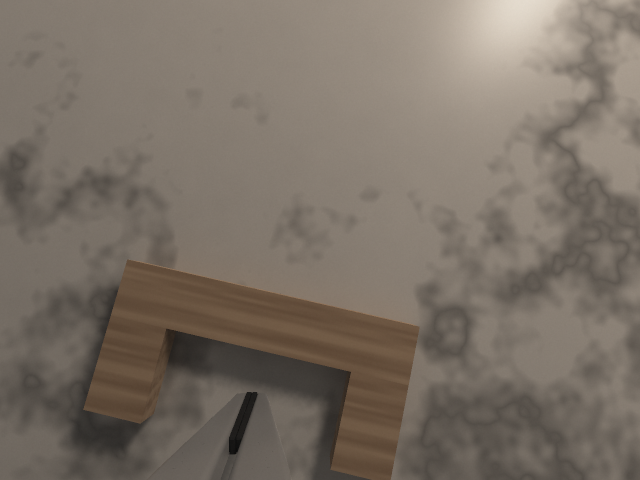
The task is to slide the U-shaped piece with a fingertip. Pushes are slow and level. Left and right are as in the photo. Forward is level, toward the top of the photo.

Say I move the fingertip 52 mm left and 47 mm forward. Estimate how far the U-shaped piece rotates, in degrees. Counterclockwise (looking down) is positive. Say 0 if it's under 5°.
-15

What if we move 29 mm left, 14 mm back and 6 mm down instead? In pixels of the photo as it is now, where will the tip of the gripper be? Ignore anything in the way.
[183, 430]
